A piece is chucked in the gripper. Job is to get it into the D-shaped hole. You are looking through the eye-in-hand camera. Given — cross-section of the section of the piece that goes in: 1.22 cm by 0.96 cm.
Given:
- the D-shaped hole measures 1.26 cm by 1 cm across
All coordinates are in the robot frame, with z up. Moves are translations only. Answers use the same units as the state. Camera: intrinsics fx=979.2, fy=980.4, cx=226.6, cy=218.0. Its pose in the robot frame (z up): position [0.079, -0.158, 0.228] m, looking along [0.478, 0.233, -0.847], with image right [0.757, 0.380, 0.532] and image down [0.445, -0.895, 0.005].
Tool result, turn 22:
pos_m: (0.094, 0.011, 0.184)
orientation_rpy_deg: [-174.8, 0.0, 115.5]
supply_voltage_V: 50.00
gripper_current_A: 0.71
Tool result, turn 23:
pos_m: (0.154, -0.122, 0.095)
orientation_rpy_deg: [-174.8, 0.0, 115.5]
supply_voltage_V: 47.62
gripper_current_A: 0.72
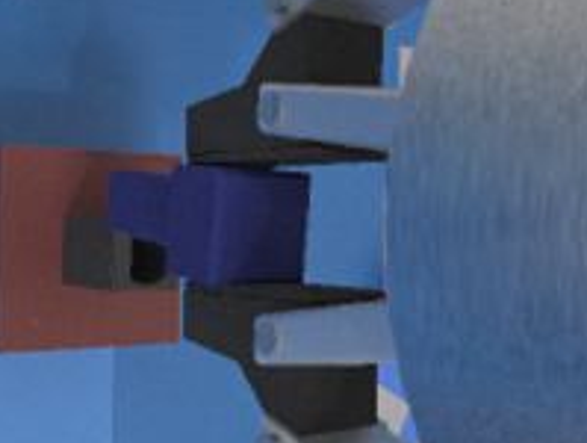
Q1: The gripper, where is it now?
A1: (0.154, -0.122, 0.095)

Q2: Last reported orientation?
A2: [-174.8, 0.0, 115.5]

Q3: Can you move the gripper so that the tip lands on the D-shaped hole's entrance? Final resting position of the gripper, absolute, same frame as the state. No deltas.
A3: (0.165, -0.128, 0.090)
